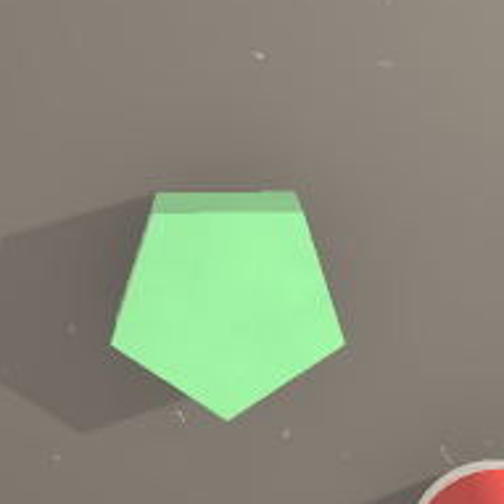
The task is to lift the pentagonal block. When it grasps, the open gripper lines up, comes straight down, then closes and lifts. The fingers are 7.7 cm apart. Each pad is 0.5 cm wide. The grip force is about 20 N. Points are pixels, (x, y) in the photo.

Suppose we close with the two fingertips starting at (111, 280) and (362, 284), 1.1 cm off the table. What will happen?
It's held firmly, and lifts cleanly.
